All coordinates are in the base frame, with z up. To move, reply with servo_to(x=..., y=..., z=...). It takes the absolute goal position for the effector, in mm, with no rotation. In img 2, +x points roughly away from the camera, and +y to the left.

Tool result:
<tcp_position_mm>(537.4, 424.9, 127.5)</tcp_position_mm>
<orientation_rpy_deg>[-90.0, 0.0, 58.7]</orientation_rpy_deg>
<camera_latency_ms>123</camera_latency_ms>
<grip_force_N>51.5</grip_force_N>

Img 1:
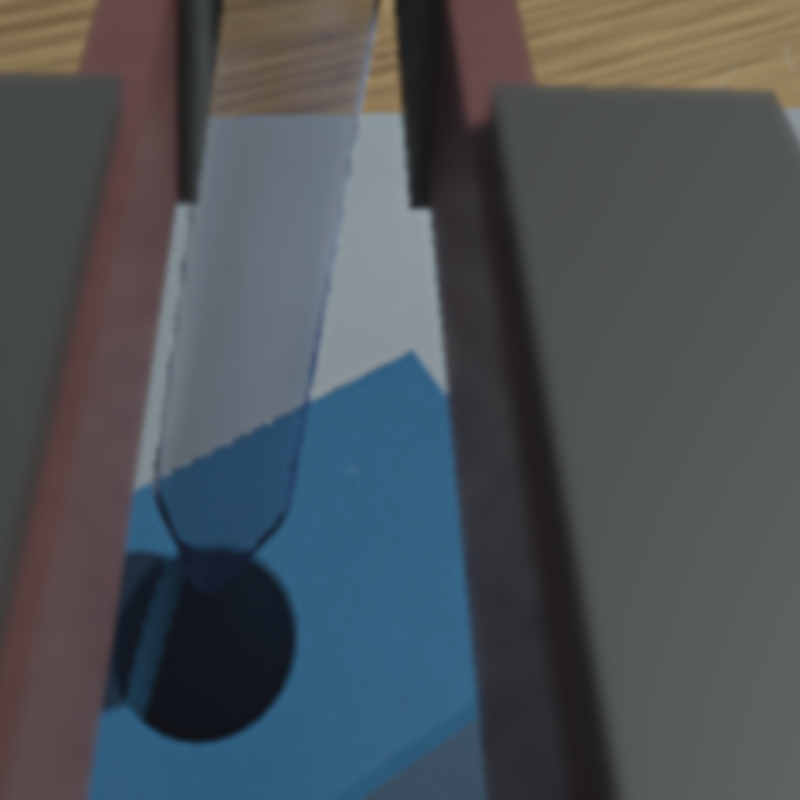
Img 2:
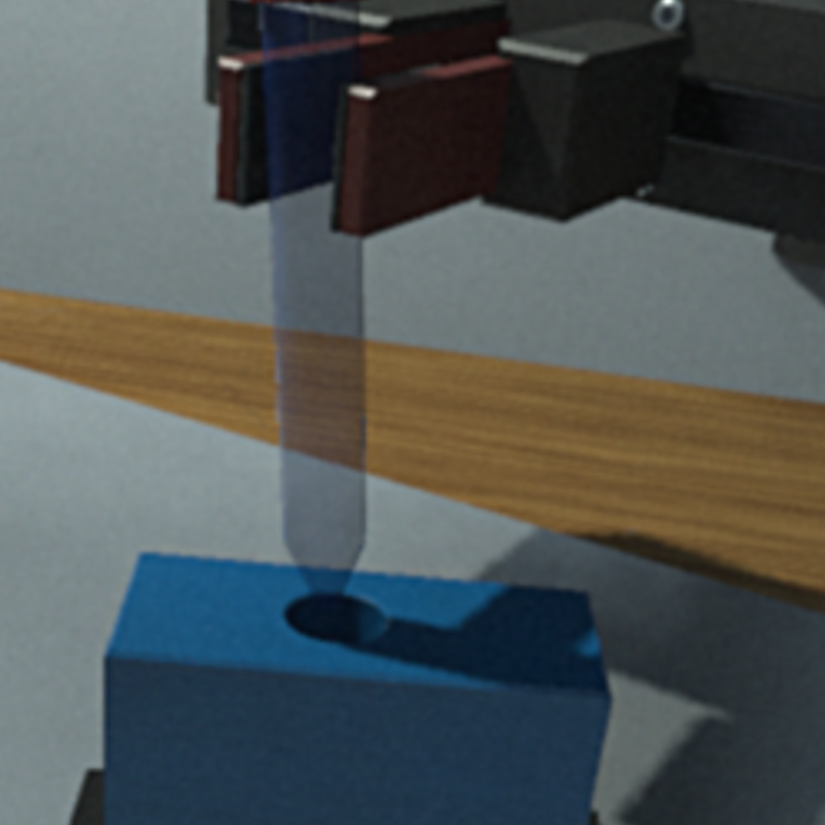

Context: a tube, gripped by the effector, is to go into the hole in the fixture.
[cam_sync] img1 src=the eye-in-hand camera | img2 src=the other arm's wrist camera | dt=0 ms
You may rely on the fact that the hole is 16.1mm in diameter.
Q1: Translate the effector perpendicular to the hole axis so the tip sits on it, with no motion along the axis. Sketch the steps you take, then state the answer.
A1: Now at (537.4, 424.9, 127.5)
Move by (2.5, -1.7, 0.0)
x: 537.4 + 2.5 = 539.9
y: 424.9 - 1.7 = 423.2
z: 127.5 + 0.0 = 127.5
So: servo_to(x=539.9, y=423.2, z=127.5)
